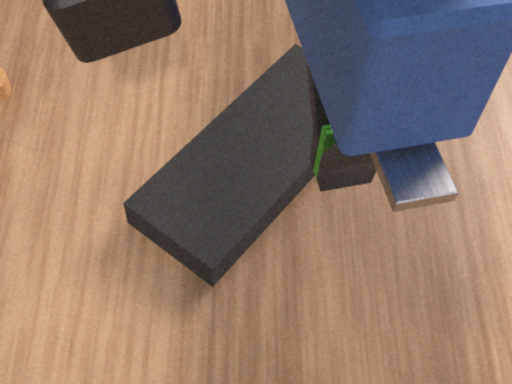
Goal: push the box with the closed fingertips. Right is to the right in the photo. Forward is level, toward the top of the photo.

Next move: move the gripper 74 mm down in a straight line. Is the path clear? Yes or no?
Yes
